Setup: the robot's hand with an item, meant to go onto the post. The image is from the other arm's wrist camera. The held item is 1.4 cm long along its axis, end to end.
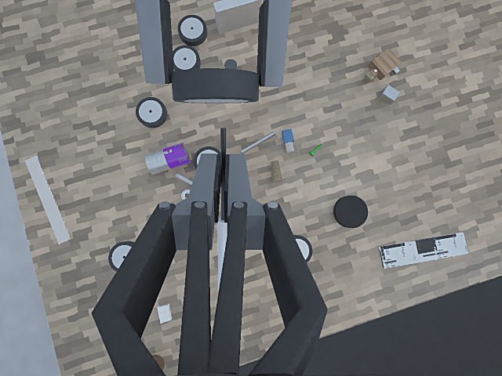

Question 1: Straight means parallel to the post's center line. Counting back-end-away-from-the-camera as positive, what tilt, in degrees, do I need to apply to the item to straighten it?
-9 degrees
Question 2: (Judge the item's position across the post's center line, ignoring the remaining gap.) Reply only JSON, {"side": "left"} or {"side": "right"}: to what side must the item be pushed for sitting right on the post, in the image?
{"side": "right"}
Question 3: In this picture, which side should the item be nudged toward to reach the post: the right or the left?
It should be nudged toward the right.
